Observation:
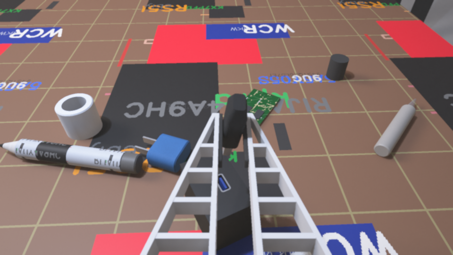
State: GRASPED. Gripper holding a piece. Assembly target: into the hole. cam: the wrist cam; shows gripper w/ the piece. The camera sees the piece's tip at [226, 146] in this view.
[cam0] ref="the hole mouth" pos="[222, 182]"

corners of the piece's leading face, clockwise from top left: [223, 137], [230, 137], [230, 156], [222, 155]
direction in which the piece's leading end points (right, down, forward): [-0.13, 0.51, 0.85]
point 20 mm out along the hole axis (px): [221, 163]
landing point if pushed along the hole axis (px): [226, 182]
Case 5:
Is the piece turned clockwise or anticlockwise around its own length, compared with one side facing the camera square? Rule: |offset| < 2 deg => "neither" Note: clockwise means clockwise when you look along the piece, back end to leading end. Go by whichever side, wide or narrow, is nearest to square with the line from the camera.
anticlockwise
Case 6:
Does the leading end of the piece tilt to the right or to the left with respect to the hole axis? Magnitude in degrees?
7 deg left
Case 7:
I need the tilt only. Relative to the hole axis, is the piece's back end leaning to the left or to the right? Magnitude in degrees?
7 deg right
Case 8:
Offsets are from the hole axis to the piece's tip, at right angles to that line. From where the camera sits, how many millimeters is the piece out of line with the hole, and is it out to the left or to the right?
3 mm, to the right
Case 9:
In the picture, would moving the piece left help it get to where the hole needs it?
Yes
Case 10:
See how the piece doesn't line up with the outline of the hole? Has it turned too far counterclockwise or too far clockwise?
clockwise
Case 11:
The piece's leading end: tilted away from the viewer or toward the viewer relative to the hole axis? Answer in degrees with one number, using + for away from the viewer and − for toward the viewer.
16
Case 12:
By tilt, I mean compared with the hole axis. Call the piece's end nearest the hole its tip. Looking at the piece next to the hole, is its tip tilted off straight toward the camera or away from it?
Its tip is tilted off away from the camera.
